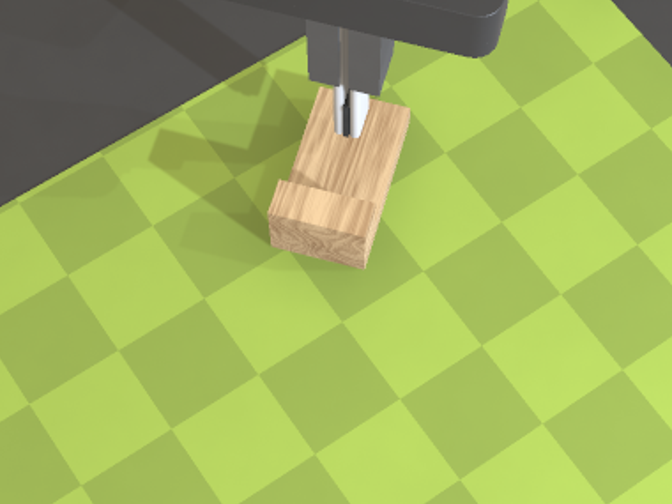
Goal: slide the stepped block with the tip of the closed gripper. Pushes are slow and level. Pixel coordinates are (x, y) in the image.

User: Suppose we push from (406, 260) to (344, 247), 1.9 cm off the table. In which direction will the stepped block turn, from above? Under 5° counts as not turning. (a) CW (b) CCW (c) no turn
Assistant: a
